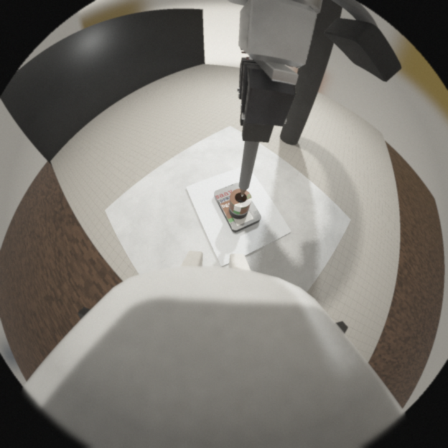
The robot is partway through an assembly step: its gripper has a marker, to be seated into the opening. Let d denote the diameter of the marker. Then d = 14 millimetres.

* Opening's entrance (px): (240, 197)
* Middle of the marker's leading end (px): (242, 196)
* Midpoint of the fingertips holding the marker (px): (253, 130)
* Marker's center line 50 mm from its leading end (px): (246, 173)
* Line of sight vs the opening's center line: 33°
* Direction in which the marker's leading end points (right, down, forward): [-0.01, 0.38, 0.92]

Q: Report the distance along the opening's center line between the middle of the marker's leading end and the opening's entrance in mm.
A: Hard to tell from this far: probably 0 to 15 mm. A closer look would help.
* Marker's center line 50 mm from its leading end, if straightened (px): (246, 173)
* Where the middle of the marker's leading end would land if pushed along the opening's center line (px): (241, 197)
